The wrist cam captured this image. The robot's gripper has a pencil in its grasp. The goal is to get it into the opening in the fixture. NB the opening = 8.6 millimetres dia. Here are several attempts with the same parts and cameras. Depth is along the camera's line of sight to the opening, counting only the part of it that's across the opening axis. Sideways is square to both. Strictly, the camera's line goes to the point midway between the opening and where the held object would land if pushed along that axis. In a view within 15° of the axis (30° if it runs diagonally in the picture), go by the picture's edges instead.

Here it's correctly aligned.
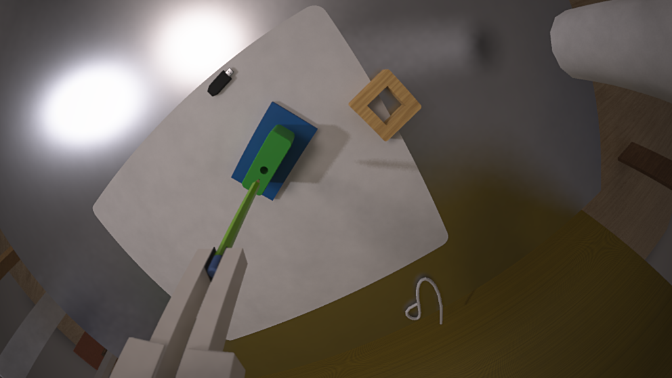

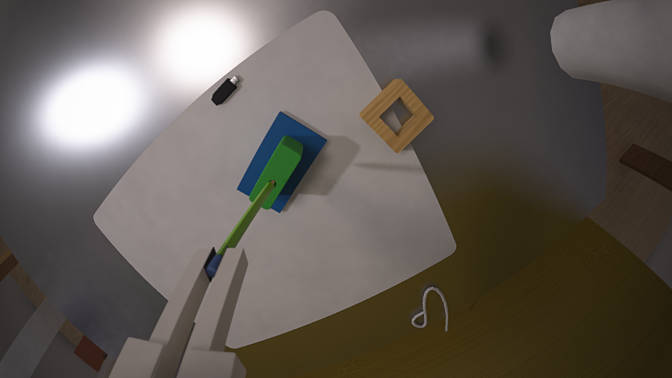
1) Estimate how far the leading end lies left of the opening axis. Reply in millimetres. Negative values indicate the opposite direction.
-0.4

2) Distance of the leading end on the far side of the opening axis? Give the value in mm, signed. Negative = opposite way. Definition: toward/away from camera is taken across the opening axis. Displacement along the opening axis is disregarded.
-10.1

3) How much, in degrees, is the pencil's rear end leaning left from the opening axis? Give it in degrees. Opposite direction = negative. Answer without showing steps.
6.5

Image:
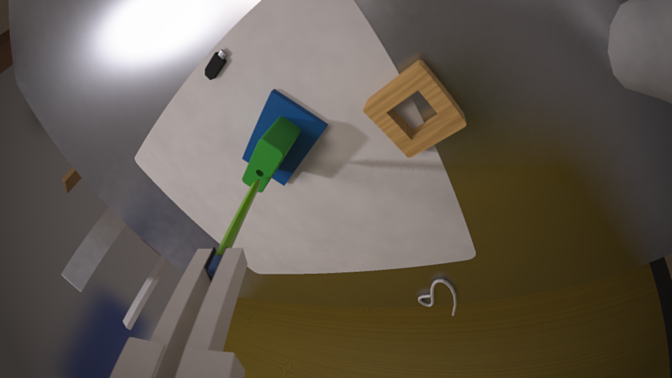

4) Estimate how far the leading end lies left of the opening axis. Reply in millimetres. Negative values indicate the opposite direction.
-2.6

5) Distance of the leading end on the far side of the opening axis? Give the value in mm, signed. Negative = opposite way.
2.9

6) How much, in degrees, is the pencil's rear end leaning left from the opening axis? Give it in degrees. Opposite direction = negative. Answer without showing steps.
-2.6

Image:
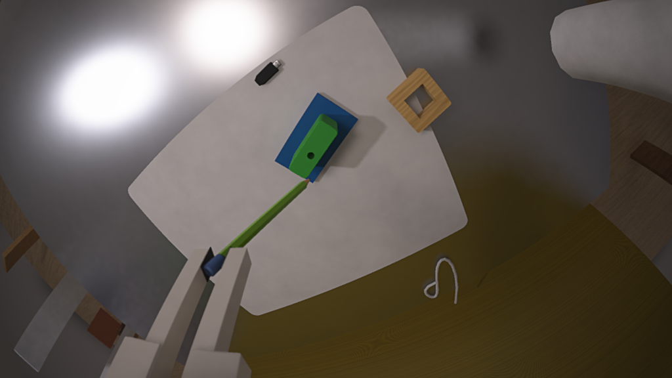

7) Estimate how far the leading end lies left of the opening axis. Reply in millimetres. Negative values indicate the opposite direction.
-3.6

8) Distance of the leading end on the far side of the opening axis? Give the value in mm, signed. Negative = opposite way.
-5.1

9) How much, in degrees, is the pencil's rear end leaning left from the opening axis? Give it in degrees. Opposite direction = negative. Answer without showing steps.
20.9

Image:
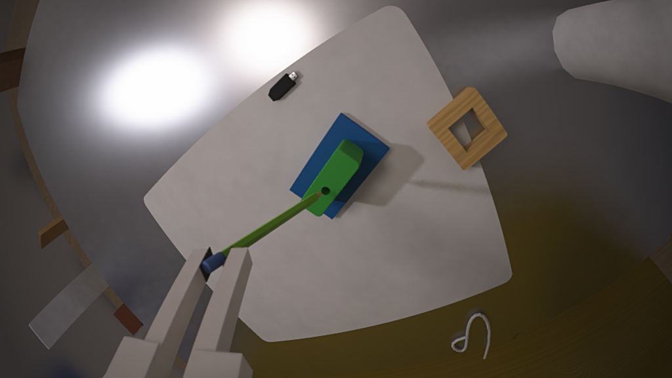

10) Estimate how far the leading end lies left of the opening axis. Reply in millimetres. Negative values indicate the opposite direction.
1.8

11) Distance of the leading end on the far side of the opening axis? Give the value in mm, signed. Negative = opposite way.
-2.4

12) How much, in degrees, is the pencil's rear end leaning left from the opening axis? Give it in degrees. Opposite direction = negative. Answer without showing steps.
15.7

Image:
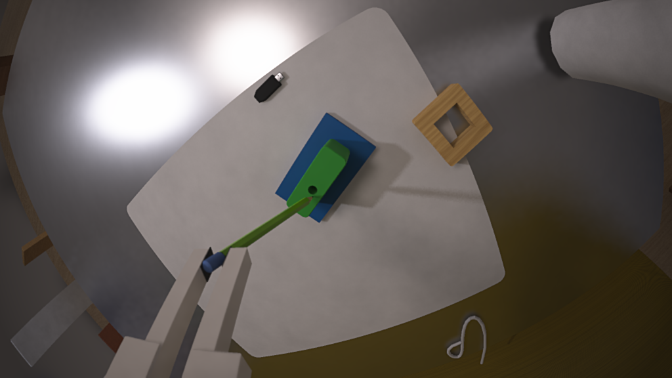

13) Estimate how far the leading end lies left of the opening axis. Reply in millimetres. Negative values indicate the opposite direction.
-3.2

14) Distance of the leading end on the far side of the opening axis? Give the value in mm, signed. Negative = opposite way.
5.2

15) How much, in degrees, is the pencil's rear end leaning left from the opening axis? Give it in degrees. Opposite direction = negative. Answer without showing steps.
14.2

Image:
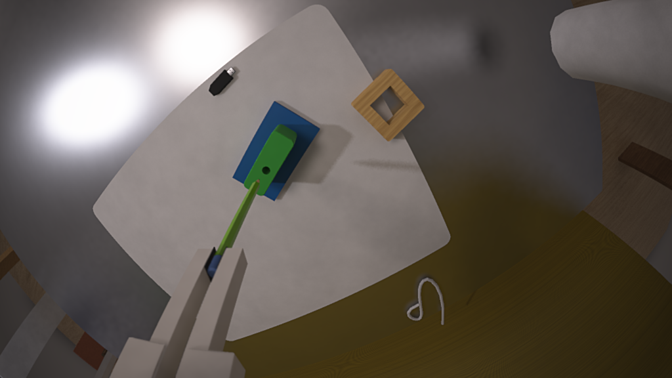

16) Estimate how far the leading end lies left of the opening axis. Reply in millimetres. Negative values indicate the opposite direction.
2.0

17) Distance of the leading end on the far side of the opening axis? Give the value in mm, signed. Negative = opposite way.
1.8

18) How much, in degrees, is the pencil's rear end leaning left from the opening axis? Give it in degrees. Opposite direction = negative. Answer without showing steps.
0.0
